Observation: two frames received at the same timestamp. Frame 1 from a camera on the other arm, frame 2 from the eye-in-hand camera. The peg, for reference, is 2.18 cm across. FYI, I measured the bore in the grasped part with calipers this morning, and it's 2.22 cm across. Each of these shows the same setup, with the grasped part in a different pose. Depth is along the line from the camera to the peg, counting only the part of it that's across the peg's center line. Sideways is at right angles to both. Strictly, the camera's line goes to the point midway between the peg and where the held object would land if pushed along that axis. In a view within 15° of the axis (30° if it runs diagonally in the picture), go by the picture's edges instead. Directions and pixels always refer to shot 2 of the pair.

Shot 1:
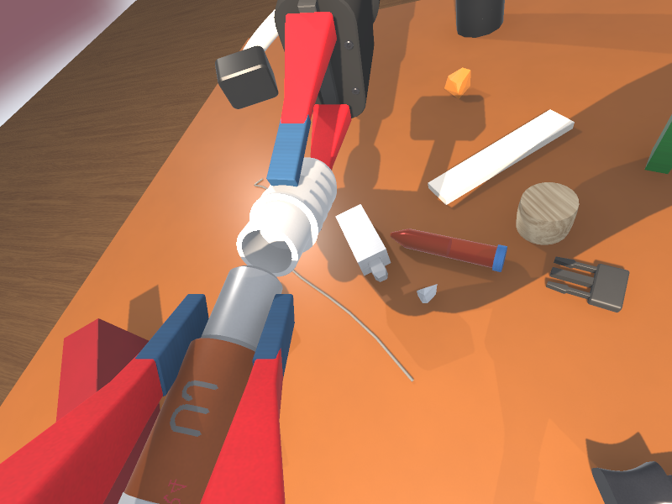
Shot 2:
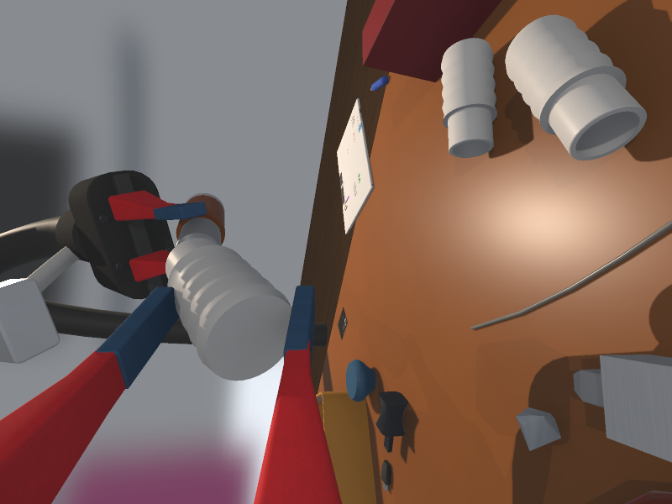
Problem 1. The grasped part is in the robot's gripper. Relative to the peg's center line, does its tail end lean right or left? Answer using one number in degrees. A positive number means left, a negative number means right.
-17.5
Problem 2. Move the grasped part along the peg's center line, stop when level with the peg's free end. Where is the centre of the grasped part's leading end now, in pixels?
(198,254)
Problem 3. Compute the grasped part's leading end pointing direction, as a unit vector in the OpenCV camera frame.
[-0.58, -0.31, 0.75]
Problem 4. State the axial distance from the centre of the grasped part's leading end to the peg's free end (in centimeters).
1.24 cm

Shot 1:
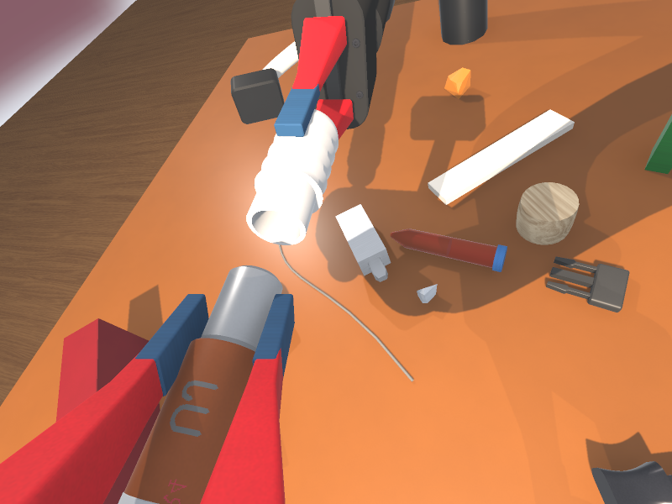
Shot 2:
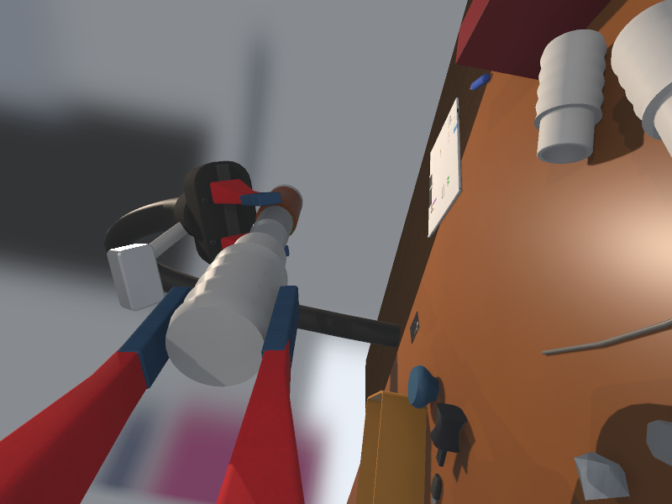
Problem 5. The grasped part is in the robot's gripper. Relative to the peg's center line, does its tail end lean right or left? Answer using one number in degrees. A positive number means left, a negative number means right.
0.0
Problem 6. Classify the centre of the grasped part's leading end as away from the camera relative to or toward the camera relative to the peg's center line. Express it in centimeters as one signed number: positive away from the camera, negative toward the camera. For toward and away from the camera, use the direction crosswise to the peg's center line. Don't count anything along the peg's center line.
0.00
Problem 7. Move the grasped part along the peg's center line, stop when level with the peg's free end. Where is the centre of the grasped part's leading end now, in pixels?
(268,238)
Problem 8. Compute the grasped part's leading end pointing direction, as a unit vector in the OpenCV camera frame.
[-0.02, -0.38, 0.92]
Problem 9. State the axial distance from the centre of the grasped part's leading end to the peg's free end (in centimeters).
2.61 cm

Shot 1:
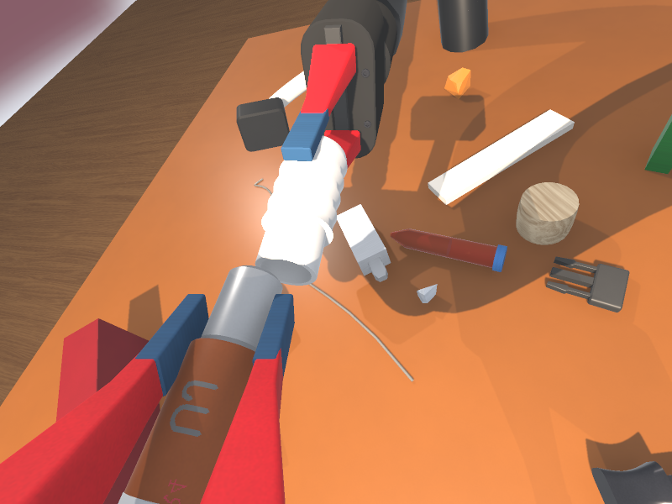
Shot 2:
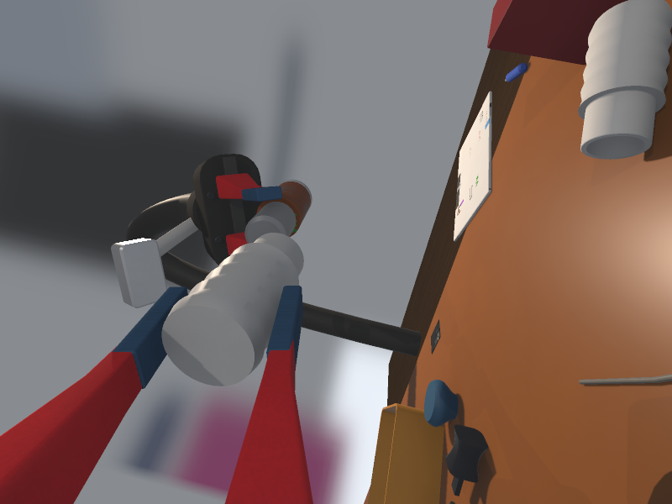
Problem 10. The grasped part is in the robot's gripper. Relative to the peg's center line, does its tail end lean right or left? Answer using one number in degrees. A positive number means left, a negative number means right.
5.2
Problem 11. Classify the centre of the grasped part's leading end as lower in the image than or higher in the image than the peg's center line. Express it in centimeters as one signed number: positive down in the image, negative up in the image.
0.75
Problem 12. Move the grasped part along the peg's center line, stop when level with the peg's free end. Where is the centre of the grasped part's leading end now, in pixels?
(281,251)
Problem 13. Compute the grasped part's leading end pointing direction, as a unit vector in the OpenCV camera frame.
[0.16, -0.38, 0.91]
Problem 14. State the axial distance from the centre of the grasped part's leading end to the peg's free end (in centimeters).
0.87 cm

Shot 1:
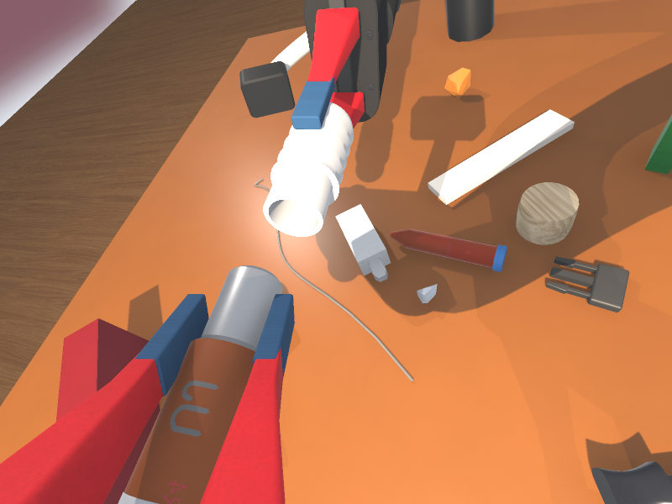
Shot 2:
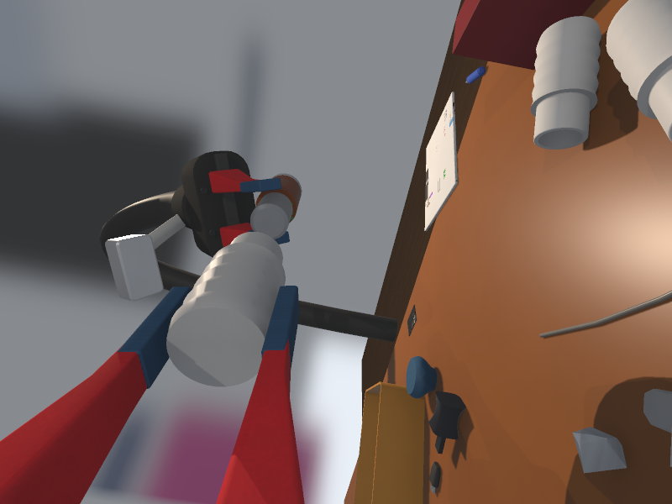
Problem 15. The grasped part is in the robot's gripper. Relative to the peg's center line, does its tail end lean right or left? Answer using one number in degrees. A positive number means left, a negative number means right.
-1.1
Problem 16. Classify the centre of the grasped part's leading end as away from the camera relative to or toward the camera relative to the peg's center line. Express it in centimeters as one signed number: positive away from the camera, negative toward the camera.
0.76
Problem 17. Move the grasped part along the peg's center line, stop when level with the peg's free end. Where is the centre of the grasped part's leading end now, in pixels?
(265,235)
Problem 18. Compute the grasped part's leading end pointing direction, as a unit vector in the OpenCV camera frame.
[-0.05, -0.39, 0.92]
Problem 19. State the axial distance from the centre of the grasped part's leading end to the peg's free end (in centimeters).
3.02 cm

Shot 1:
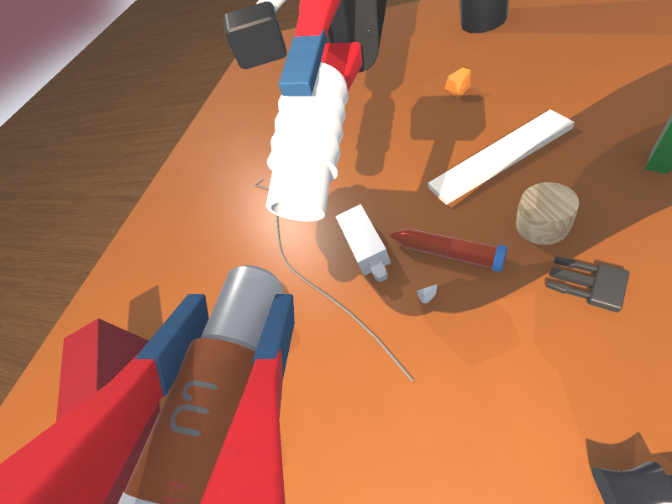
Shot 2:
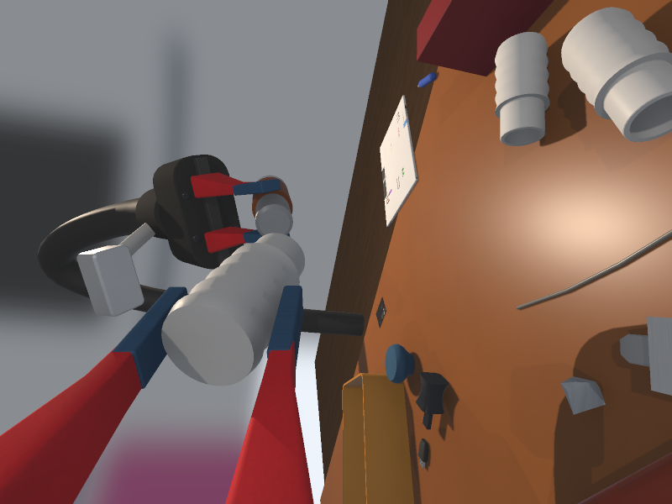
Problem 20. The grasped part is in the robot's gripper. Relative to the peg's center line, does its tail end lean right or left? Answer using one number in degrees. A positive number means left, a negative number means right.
21.8
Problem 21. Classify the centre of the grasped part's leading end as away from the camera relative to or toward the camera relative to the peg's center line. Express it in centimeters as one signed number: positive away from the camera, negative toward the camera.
0.64
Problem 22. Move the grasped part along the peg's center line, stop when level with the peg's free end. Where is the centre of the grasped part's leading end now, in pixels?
(275,233)
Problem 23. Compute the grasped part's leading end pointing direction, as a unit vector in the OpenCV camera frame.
[0.17, -0.37, 0.91]
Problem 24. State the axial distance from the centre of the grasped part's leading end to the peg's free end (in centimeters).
3.60 cm
